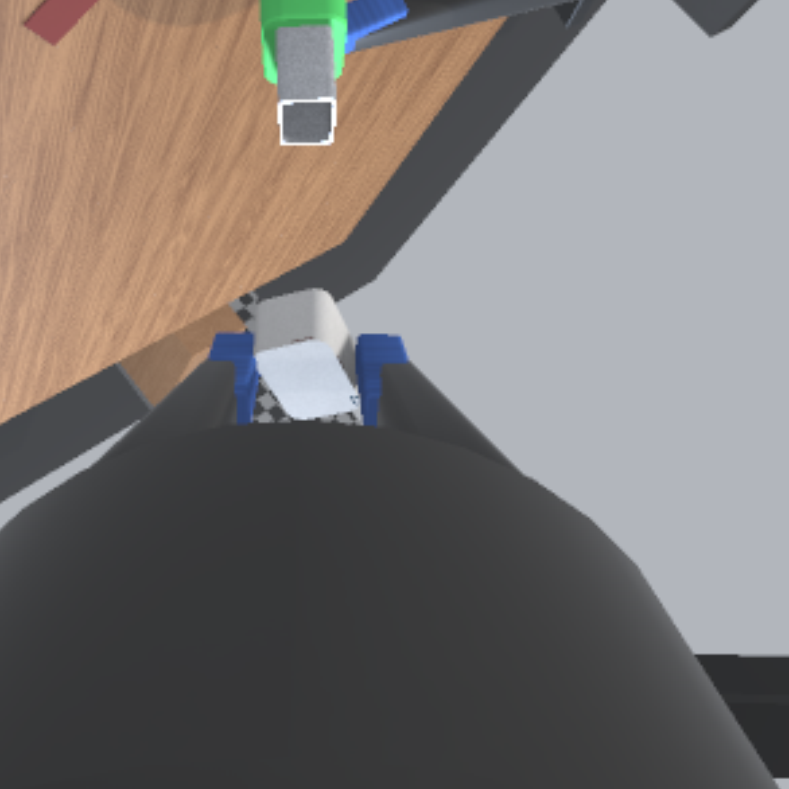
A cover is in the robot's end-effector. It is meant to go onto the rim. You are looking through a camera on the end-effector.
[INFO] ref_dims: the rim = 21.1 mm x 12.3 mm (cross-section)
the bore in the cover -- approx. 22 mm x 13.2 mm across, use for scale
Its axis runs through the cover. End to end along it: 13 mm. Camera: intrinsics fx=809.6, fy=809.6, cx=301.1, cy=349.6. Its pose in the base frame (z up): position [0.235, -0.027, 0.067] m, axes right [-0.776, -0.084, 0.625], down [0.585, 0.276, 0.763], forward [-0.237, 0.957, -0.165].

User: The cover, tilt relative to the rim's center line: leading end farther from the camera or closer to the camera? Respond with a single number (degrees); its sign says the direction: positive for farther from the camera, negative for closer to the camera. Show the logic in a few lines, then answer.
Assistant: If it were straight, the cover would be seen about 77° from end-on
It's seen about 50° from end-on
Its tail end leans 77 - 50 = 27° closer to the camera, so its leading end points farther from the camera
Answer: +27
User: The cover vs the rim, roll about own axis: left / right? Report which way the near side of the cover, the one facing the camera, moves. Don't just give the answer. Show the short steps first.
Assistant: Across its leading end, its midline runs from (274, 338) to (345, 322)
Matched to the rim, that would run from (271, 330) to (346, 331)
So it's rolled about 21° left
Answer: Left
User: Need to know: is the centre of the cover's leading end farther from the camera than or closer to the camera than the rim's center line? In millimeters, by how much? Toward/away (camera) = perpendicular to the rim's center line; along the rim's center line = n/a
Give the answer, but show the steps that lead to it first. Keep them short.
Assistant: Leading end at (309, 330), rim at (307, 123)
Gap along the axis ≈ 47.9 mm
Pushed straight on, it lands at (298, 116)
Its miss has a component of 7.9 px closer to the camera
Scale that way ≈ 2.2 px/mm
Offset = 7.9 / 2.2 = 3.6 mm
Answer: Closer, 3.6 mm
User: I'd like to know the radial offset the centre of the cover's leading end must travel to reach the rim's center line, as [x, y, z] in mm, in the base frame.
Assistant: [-1.9, 3.4, 1.1]
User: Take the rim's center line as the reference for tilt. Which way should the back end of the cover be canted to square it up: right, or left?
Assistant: It should be canted right.
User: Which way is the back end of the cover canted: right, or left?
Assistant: It's canted left.
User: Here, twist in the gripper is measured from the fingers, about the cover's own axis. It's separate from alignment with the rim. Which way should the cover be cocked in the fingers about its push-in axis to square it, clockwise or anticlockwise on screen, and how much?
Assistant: clockwise, 21°
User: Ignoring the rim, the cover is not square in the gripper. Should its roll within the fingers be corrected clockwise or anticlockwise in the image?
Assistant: Clockwise
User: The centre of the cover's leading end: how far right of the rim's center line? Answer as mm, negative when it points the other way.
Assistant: -1.8
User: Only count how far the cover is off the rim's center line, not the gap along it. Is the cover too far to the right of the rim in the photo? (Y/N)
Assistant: N
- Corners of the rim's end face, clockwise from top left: (278, 100), (337, 98), (332, 144), (280, 146)
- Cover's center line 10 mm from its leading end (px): (308, 369)
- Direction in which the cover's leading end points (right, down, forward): [0.02, -0.79, 0.62]
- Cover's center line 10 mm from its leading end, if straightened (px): (311, 378)
